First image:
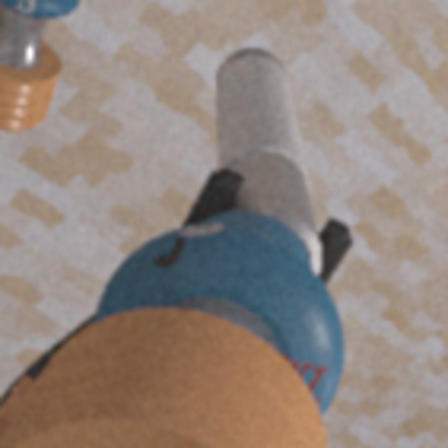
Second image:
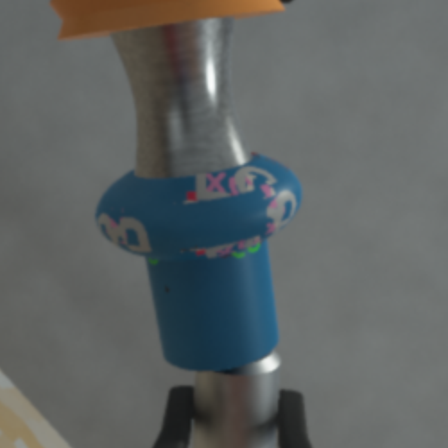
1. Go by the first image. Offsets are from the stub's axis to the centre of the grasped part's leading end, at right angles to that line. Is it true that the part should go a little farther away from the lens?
No
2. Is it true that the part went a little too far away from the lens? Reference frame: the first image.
Yes
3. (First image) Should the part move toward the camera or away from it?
toward
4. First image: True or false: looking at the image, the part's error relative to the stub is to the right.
False
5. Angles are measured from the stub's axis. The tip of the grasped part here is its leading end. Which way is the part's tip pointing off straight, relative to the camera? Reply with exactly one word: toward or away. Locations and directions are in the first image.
away
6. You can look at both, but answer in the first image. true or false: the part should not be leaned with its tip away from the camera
true
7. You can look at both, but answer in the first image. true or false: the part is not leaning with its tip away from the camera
false
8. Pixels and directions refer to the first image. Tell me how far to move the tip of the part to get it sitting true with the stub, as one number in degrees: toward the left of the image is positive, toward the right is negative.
10°
